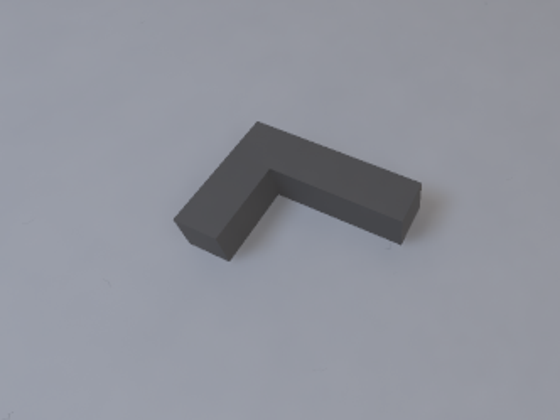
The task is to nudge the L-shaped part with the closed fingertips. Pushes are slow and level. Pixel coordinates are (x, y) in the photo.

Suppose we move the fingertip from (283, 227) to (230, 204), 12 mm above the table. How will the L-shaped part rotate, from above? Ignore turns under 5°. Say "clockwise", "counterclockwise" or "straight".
clockwise
